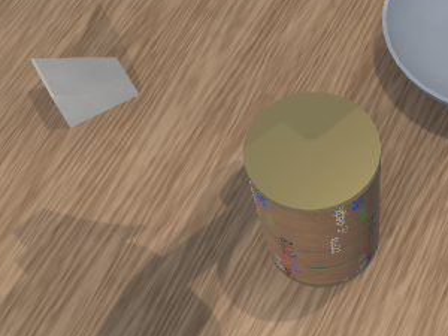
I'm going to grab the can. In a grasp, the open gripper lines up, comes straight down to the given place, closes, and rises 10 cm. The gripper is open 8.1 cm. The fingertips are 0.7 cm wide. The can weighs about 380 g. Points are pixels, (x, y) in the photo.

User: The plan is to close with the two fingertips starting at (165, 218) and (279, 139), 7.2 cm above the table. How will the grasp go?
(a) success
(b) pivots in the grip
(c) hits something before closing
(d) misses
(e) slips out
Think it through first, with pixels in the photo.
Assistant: Way in: a finger hits the can at (272, 103).
Answer: c
